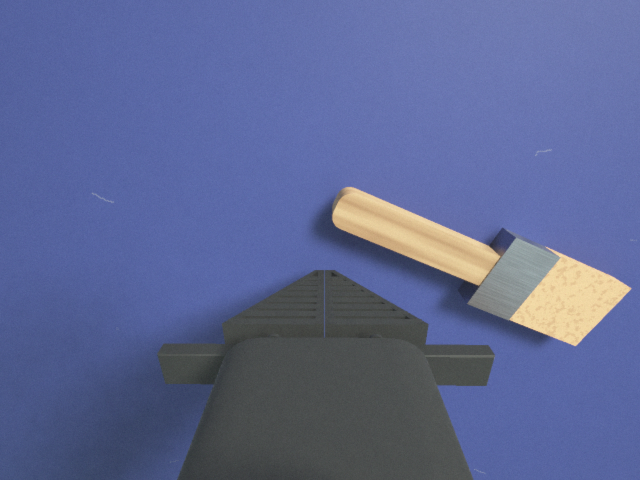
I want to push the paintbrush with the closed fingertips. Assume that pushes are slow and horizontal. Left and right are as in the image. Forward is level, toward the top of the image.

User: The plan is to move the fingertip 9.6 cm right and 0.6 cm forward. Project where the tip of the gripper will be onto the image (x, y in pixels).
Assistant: [513, 270]

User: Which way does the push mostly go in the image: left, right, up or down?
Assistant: right

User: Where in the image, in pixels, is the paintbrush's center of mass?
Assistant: [493, 269]

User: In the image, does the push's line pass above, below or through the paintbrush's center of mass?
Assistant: Through it

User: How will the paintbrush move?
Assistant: It slides along with almost no turn.
